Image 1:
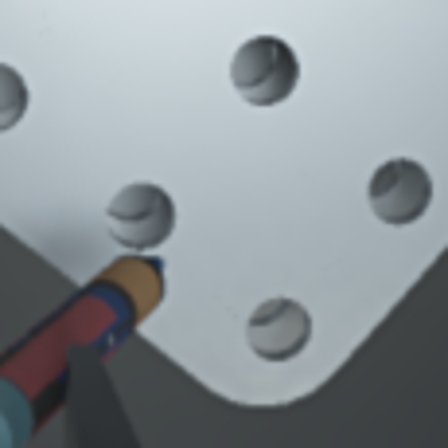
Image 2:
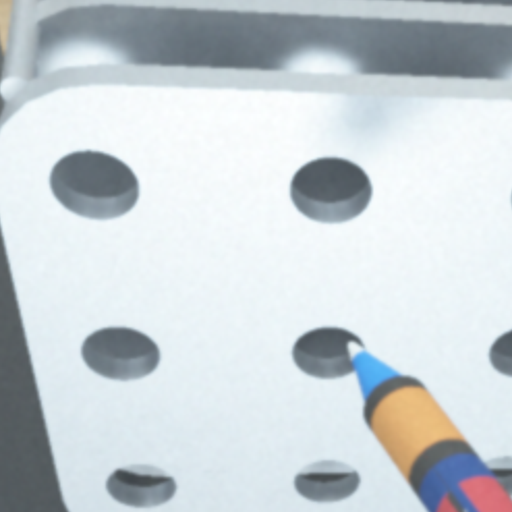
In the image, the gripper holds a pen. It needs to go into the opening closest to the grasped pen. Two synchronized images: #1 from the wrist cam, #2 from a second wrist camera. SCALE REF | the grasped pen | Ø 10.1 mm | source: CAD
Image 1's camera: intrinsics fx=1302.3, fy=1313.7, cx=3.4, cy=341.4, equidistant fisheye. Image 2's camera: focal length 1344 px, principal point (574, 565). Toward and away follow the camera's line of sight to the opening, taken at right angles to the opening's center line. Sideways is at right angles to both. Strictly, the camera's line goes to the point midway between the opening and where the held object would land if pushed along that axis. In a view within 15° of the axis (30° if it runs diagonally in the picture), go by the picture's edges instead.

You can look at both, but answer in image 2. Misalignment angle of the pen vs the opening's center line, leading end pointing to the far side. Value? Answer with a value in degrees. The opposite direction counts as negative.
+11

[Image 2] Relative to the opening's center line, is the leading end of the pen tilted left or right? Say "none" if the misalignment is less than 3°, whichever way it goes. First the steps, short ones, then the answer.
Leading end at (351, 344)
30 mm back along its center line: (432, 455)
If it were straight, that would be at (365, 497)
The difference has a component of 69.9 px right
At about 7.3 px/mm, that's 69.9 / 7.3 = 9.6 mm
Its tail end leans asin(9.6 / 30) = 19° that way, so its leading end points left
Answer: Left

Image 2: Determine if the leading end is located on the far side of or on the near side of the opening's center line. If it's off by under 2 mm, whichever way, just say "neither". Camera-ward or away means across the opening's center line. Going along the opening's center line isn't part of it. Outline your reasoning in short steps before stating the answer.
Image 2: leading end at (351, 344), opening at (331, 191)
Image 1: leading end at (162, 258), opening at (141, 216)
Let g be the gap along the axis, d the offset away from image 2's camera, and s the offset to the right in image 2
s ≈ 0.9 mm
In image 2 it looks 22.5 mm out along the axis: 0.62 g + 0.79 d = 22.5
In image 1 it looks 7.8 mm out along the axis: 0.27 g - 0.53 d - 0.8 s = 7.8
Solving: g = 34.4 mm, d = 1.5 mm
Answer: neither
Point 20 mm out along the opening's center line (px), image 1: (152, 244)
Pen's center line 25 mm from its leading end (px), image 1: (121, 297)
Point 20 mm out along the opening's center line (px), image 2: (338, 272)
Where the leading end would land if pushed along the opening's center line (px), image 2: (337, 198)
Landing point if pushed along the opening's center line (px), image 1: (142, 208)
